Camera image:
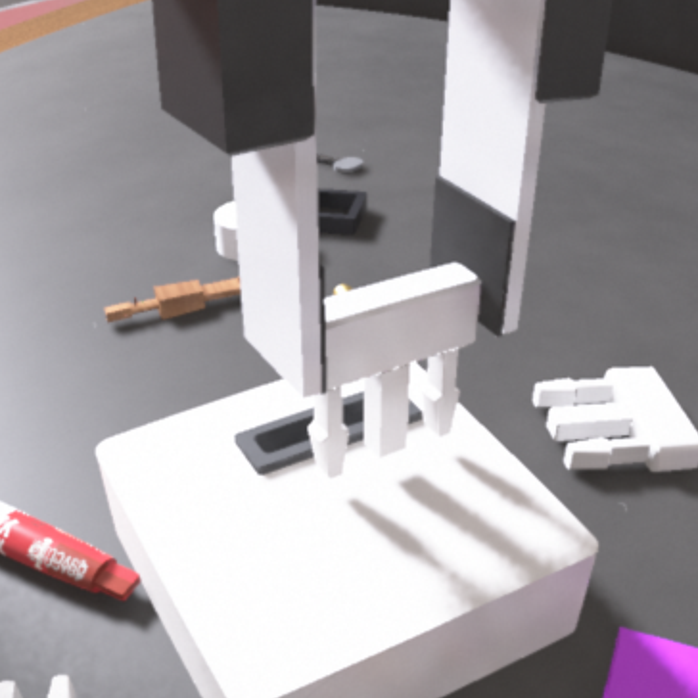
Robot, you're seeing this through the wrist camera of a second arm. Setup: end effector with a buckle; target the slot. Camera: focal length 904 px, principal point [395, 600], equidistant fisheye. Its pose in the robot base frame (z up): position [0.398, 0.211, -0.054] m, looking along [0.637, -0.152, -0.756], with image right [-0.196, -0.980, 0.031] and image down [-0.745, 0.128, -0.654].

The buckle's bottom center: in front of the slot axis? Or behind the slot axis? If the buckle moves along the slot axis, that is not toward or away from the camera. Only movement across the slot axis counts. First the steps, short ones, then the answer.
Bottom at [385, 447], slot at [329, 421]
Gap along the axis ≈ 2.8 mm
Pushed straight in, it lands at [384, 457]
Its miss has a component of 36.7 px toward the viewer
Scale that way ≈ 2.92 px/mm
Offset = 36.7 / 2.92 = 12.6 mm
Answer: in front
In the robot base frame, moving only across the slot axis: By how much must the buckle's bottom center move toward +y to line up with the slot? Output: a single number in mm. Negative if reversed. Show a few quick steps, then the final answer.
Move to the right ≈ -11.9 mm, along [-0.17, -0.99, 0.00]
Move away from the viewer ≈ 12.6 mm, along [0.99, -0.17, 0.00]
y: -11.9 × -0.99 + 12.6 × -0.17 = 9.6 mm
Answer: 9.6
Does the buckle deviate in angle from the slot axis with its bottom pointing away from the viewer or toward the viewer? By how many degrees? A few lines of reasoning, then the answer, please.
If it were straight, the buckle would be seen about 51° from end-on
It's seen about 51° from end-on
Its tail end leans 51 - 51 = 0°
Answer: 0°
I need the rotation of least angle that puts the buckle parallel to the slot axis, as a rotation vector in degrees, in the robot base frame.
[0, 0, 0]
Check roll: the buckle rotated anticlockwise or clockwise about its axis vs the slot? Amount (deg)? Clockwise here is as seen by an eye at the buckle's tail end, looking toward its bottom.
anticlockwise, 2°
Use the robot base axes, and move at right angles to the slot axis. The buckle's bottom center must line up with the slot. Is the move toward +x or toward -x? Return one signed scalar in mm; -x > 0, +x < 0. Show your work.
Move to the right ≈ -11.9 mm, along [-0.17, -0.99, 0.00]
Move away from the viewer ≈ 12.6 mm, along [0.99, -0.17, 0.00]
x: -11.9 × -0.17 + 12.6 × 0.99 = 14.5 mm
Answer: -14.5
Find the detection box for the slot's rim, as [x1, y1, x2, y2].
[251, 390, 405, 455]
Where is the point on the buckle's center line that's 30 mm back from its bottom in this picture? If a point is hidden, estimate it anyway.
[389, 324]
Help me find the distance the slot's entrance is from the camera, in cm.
20.0 cm
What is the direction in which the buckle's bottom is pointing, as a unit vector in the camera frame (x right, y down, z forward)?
[-0.03, 0.65, 0.76]
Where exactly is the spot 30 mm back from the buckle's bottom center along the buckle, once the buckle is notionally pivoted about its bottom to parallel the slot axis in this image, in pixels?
[389, 324]
